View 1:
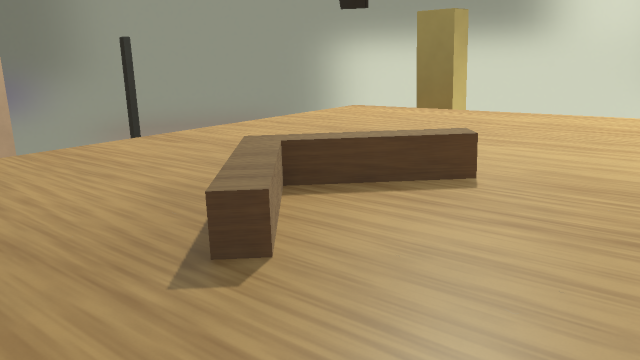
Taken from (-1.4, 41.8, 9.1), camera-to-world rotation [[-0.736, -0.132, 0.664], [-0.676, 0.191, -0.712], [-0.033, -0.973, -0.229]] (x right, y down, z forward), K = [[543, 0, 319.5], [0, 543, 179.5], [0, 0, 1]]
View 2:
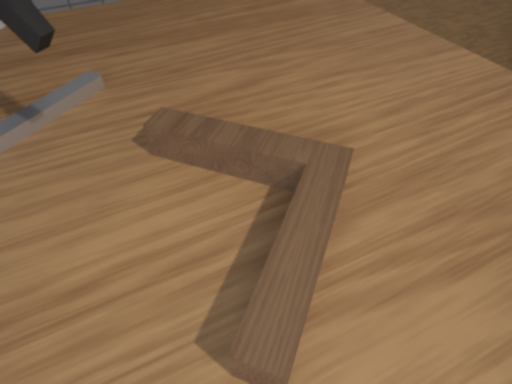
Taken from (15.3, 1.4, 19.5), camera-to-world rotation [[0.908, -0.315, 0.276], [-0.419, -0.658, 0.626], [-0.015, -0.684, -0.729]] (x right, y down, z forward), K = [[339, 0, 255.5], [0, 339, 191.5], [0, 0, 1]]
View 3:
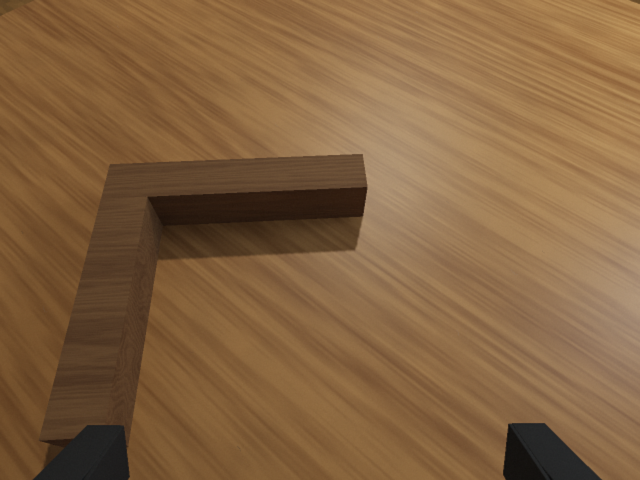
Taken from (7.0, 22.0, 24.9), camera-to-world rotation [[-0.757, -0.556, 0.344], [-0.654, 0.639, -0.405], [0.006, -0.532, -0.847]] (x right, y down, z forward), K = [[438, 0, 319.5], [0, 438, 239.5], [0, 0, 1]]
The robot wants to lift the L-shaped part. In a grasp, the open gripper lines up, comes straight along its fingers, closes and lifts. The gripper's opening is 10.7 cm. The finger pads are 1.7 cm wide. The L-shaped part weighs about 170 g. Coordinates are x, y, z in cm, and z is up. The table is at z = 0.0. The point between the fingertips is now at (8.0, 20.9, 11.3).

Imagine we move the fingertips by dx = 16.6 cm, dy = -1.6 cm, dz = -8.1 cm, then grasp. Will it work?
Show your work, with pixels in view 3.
Open fingertips: (28, 240) and (211, 240)
Their height above the table: 3.2 cm
Way in: clear.
The fingers overlap it by 1.0 cm from their tips.
Width at the pads: 2.8 cm
Once gripped, the pads press on it about 5° from head-on.
Weight: about 170 g
Center of mass: (188, 240)
The pads can hold that.
Answer: Yes.
